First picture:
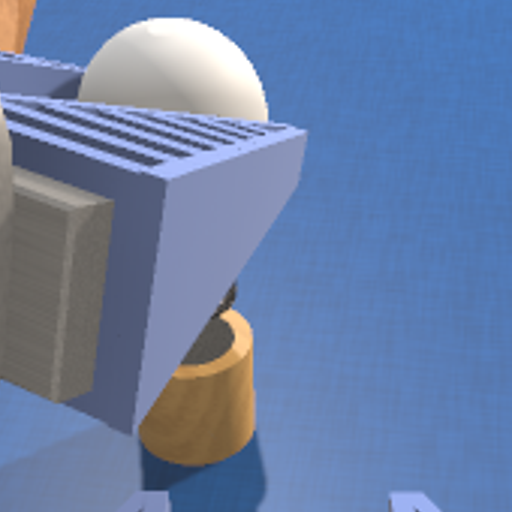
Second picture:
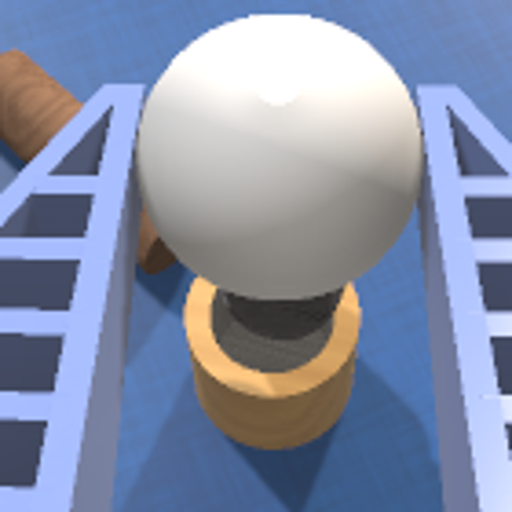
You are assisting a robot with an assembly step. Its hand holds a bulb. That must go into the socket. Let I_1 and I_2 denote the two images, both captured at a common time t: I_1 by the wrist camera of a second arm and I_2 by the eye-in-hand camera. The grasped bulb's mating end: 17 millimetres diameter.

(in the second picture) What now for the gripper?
Tilt the bulb's top 3° to the far side, pivoting on its bottom. Shift the bulb 1.4 mm left. Then push it straight in.
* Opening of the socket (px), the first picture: (189, 337)
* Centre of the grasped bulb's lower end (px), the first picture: (193, 297)
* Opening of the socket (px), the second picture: (272, 315)
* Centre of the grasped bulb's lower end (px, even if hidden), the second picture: (281, 283)
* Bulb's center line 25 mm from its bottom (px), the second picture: (280, 202)
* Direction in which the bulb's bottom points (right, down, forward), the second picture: [-0.01, 0.52, 0.86]
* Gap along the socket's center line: 10.0 mm
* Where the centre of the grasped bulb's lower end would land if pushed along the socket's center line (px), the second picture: (282, 313)
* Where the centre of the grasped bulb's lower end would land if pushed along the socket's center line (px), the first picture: (196, 339)
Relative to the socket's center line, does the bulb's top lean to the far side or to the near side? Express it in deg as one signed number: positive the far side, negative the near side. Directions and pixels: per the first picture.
-2
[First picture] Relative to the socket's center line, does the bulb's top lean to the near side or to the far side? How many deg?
Near side, 2°
